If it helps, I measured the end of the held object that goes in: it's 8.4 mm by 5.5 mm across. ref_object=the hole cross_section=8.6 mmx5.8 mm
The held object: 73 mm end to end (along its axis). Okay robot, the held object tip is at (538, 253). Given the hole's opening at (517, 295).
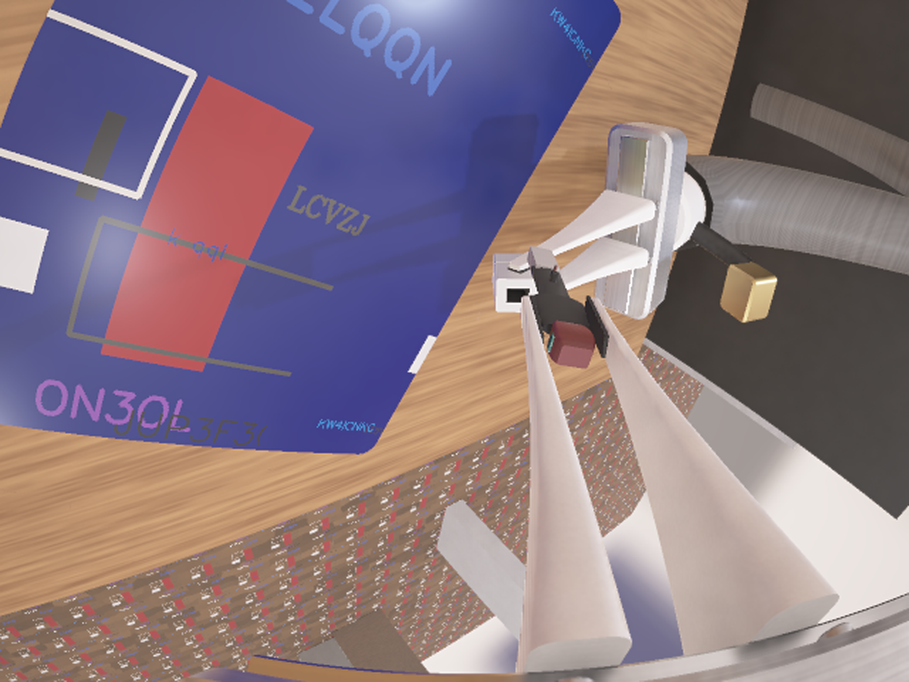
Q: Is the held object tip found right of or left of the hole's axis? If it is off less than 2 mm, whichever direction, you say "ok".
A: Right
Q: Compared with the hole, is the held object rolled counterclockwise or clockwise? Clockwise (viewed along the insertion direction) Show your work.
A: Across its leading end, its midline runs from (529, 251) to (547, 255)
Matched to the hole, that would run from (529, 253) to (547, 253)
So it's rolled about 10° clockwise
Answer: Clockwise
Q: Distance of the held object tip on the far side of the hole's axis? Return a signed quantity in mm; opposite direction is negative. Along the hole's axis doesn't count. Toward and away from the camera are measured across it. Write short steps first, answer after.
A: Leading end at (538, 253), hole at (517, 295)
Gap along the axis ≈ 5.0 mm
Pushed straight in, it lands at (537, 248)
Its miss has a component of 40.2 px closer to the camera
Scale that way ≈ 2.3 px/mm
Offset = 40.2 / 2.3 = 17.5 mm
Answer: -17.5
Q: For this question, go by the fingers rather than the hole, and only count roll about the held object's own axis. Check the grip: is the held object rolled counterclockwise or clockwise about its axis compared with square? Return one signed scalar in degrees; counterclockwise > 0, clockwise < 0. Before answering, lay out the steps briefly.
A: Across its leading end, its midline runs from (529, 251) to (547, 255)
Square in the fingers, that would run from (529, 253) to (547, 253)
So it's rolled about 10° clockwise
Answer: -10
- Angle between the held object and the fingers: 0°
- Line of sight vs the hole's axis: 26°
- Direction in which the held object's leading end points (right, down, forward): [0.02, -0.51, 0.86]
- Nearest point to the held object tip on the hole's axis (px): (518, 301)
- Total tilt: 0°
